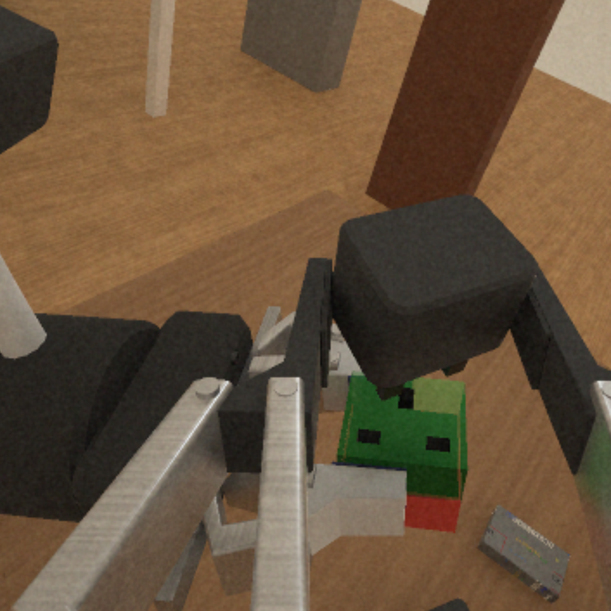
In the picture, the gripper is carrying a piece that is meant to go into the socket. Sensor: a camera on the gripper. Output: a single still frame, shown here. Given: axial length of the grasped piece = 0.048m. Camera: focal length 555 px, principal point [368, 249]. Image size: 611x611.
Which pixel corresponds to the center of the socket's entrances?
[405, 415]
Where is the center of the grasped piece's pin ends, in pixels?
[404, 355]
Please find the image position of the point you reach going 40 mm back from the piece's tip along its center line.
[433, 265]
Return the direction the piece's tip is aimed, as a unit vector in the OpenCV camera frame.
[-0.14, 0.71, 0.69]
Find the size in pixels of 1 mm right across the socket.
3.0
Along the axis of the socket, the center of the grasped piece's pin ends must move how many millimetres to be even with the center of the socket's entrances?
26.6 mm
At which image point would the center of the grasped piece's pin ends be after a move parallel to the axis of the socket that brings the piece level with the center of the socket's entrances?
[400, 412]
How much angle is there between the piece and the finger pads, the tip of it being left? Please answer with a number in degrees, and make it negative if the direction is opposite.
6.4
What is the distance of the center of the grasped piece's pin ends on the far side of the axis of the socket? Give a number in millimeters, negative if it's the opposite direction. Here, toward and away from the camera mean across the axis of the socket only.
1.3
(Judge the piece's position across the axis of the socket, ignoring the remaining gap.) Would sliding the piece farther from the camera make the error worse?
Yes
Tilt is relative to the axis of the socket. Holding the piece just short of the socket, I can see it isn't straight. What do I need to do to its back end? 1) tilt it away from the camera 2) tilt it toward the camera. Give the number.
1
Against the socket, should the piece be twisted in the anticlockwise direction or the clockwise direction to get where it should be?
clockwise
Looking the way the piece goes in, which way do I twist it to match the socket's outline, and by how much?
Clockwise, 33.9°
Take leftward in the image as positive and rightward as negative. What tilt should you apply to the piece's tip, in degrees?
-8.0°
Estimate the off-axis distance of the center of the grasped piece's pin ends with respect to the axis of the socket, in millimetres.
2.1 mm
